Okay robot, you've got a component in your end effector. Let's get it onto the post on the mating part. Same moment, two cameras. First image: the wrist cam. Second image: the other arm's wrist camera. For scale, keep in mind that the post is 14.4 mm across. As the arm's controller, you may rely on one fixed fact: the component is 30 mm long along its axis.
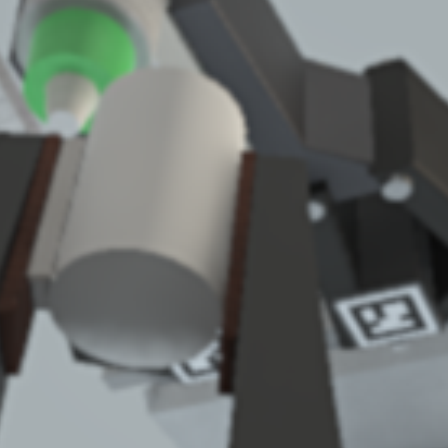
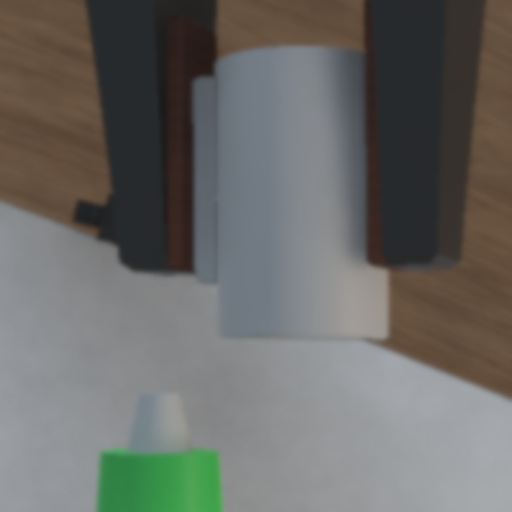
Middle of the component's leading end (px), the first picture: [169, 126]
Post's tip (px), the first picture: [63, 124]
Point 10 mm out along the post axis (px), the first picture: [49, 176]
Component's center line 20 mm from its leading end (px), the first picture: [147, 242]
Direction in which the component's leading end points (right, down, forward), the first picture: [0.08, -0.70, 0.71]
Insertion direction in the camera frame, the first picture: [0.08, -0.70, 0.71]
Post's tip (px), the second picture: [159, 393]
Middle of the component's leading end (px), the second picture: [302, 338]
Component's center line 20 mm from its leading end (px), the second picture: [301, 155]
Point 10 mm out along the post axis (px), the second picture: [159, 301]
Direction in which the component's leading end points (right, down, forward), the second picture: [0.01, 1.00, 0.09]
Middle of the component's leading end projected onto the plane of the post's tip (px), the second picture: [302, 394]
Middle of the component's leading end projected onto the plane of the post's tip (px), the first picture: [174, 95]
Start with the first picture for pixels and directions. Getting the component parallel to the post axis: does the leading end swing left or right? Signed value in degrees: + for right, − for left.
0
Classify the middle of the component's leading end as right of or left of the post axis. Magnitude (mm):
12.9 mm right
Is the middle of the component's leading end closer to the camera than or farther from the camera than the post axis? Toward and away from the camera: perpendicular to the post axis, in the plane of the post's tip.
Closer
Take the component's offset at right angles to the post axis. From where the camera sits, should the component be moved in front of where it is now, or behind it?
behind
